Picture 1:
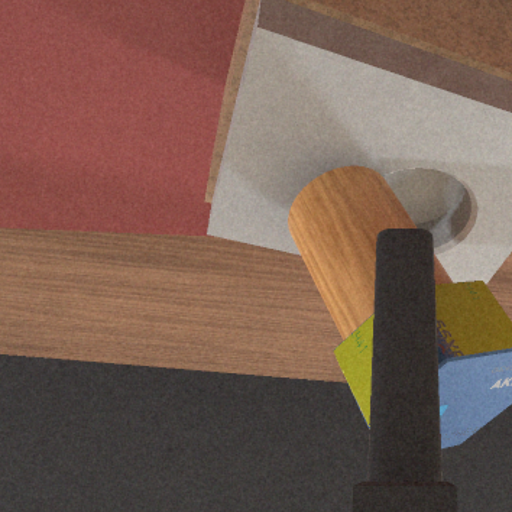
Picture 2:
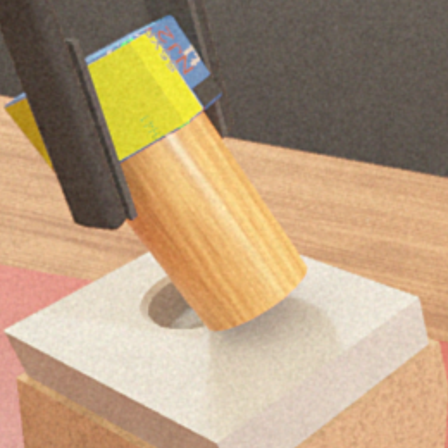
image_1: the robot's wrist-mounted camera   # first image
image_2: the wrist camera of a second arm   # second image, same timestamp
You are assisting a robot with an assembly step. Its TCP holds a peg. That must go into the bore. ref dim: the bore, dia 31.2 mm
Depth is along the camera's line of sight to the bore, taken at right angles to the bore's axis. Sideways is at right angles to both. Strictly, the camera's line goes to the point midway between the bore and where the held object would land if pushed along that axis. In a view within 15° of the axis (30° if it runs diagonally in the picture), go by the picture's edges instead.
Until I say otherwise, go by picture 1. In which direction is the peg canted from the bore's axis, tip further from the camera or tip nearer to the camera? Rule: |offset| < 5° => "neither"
neither
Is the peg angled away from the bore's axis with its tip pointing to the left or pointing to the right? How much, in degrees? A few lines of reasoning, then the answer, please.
Tip at (340, 211)
50 mm back along its center line: (426, 360)
If it were straight, that would be at (342, 377)
The difference has a component of 85.0 px to the right
At about 4.72 px/mm, that's 85.0 / 4.72 = 18.0 mm
Its back end leans asin(18.0 / 50) = 21° that way, so its tip points to the left
Answer: 21° left
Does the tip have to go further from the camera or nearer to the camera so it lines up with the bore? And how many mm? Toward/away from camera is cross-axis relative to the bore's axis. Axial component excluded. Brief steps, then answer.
Picture 1: tip at (340, 211), bore at (415, 216)
Picture 2: tip at (257, 296), bore at (208, 291)
Let g be the gap along the axis, d the offset away from picture 1's camera, and s the offset to the right in picture 1
s ≈ -19.6 mm
In picture 1 it looks -3.6 mm out along the axis: 0.7 g + 0.72 d + 0.06 s = -3.6
In picture 2 it looks 10.3 mm across the axis (right is positive): 0.61 d - 0.79 s = 10.3
Solving: g = 5.3 mm, d = -8.5 mm
Answer: 8.5 mm further
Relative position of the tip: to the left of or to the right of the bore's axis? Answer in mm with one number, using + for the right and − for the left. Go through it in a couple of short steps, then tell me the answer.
Tip at (340, 211), bore at (415, 216)
Gap along the axis ≈ 5.2 mm
Pushed straight in, it lands at (340, 197)
Its miss has a component of 73.7 px to the left
Scale that way ≈ 3.76 px/mm
Offset = 73.7 / 3.76 = 19.6 mm
Answer: -19.6
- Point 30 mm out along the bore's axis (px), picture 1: (425, 302)
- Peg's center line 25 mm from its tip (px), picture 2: (195, 209)
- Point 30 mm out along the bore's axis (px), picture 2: (170, 186)
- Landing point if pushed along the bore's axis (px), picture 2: (263, 313)
